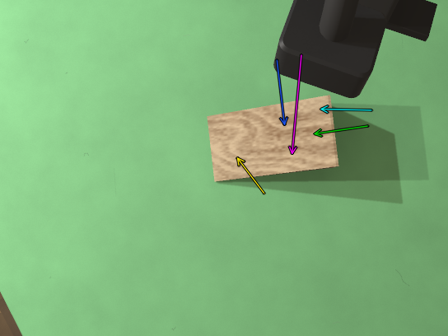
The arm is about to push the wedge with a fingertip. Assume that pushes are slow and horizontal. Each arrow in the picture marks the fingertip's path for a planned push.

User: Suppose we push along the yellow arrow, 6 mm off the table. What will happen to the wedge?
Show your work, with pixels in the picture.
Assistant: The push goes from (264, 193) to (237, 158).
In the picture, it goes mostly up.
The center of mass is at (287, 138).
The push's line passes left of the center of mass.
Pushing up, left of the center of mass, turns it clockwise.
Answer: It slides, and turns clockwise by about 25° (seen from above).
